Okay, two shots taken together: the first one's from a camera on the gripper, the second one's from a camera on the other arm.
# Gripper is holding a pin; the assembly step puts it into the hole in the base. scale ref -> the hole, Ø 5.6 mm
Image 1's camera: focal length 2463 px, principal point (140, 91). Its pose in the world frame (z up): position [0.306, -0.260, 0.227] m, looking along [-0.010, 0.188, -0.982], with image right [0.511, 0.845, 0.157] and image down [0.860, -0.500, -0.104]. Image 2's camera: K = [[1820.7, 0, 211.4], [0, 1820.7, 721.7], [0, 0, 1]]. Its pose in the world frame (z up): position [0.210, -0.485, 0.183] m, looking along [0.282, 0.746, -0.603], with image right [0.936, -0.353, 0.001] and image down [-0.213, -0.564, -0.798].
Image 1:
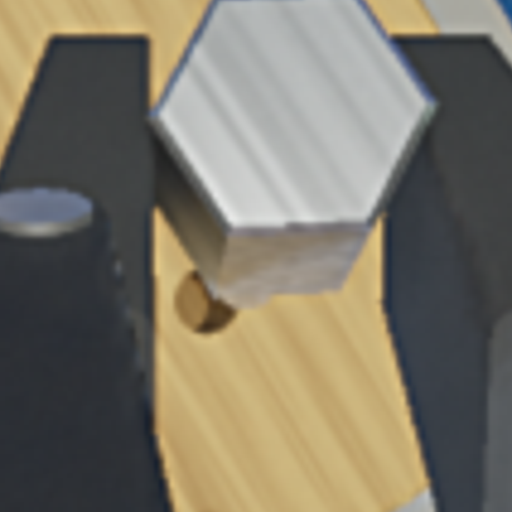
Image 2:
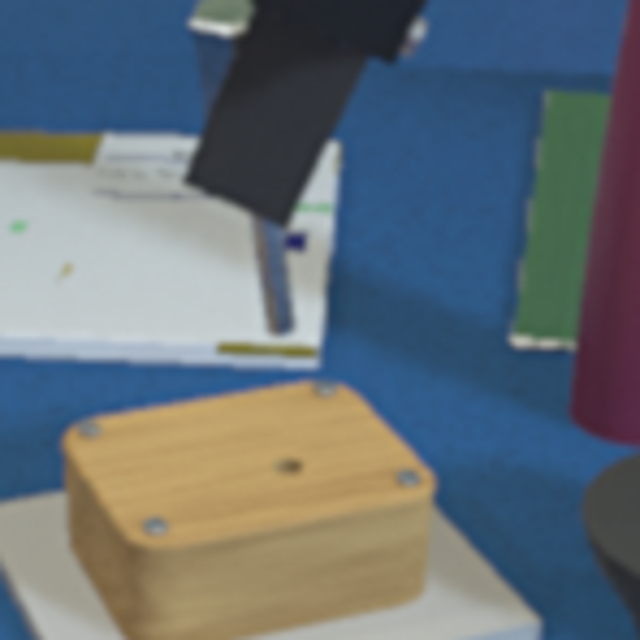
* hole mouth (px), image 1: (206, 301)
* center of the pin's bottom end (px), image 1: (247, 274)
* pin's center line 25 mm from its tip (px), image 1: (264, 212)
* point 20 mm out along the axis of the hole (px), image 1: (256, 295)
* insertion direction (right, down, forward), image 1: [-0.16, 0.10, 0.98]
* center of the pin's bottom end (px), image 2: (281, 328)
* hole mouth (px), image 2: (287, 466)
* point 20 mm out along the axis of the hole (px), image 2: (290, 361)
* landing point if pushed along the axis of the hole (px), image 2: (277, 471)
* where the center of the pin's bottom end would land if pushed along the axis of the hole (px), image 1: (182, 284)
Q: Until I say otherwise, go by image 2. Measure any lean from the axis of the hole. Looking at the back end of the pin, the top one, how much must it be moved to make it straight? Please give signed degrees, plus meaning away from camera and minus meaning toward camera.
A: +8°
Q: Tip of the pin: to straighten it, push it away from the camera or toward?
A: Toward
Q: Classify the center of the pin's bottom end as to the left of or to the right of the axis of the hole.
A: left
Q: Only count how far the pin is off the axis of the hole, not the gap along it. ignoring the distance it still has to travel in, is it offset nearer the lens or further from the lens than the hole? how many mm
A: nearer the lens, 1.8 mm
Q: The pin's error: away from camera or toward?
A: Toward the camera.
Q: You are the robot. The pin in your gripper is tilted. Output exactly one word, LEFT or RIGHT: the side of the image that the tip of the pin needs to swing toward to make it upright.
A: LEFT
